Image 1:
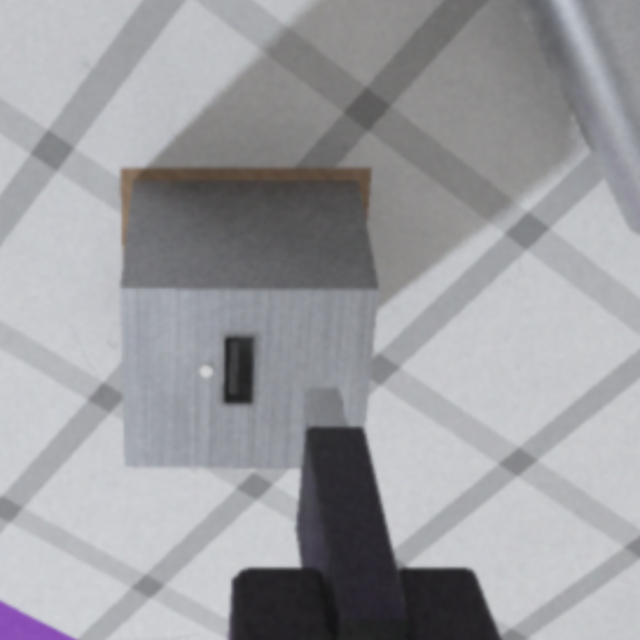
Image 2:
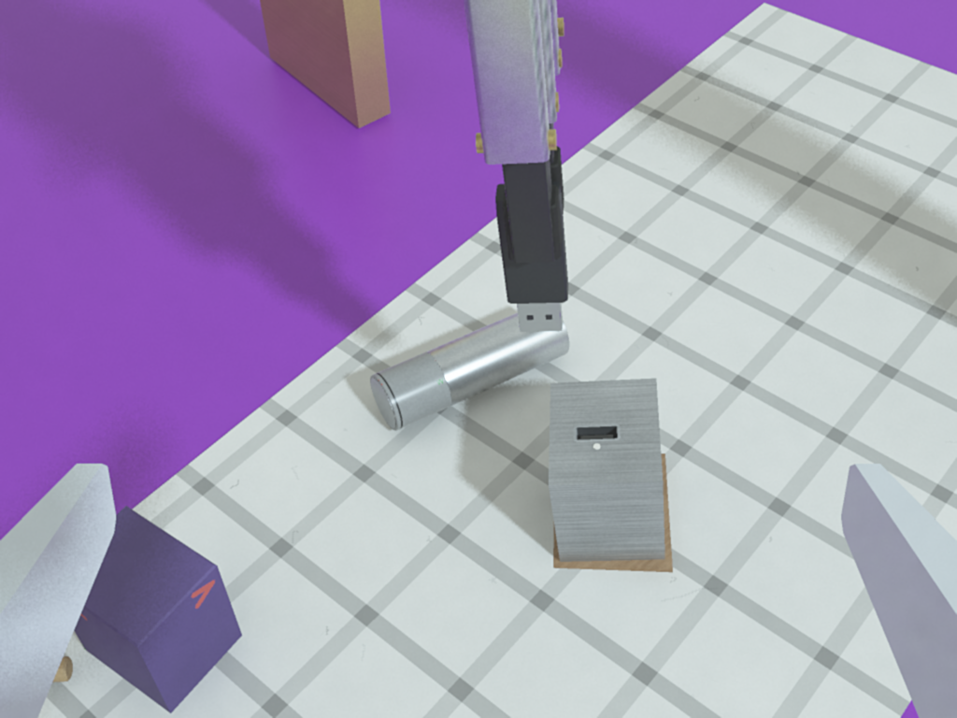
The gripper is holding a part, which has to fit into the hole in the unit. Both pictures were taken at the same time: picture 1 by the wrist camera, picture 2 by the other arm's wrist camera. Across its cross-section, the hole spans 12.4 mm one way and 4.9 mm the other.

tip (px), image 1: (318, 426)
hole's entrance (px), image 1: (239, 370)
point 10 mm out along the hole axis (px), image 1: (240, 404)
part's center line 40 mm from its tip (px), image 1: (357, 629)
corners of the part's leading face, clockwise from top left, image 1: (305, 387), (340, 387), (331, 463), (298, 463)
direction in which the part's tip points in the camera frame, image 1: [0.00, -0.64, 0.77]
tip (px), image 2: (541, 326)
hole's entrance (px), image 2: (596, 433)
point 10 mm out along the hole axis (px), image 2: (594, 411)
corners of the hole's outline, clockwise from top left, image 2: (576, 427), (617, 425), (617, 438), (576, 440)
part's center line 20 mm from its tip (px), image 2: (535, 273)
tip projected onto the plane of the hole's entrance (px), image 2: (552, 410)
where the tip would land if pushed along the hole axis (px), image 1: (305, 294)
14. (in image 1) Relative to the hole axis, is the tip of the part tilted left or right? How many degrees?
left, 3 degrees
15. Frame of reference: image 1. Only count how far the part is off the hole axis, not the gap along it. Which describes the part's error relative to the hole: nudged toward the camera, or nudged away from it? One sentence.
It's nudged toward the camera.
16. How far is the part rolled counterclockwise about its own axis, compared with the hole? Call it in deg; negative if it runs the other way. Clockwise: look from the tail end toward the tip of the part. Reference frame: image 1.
-1
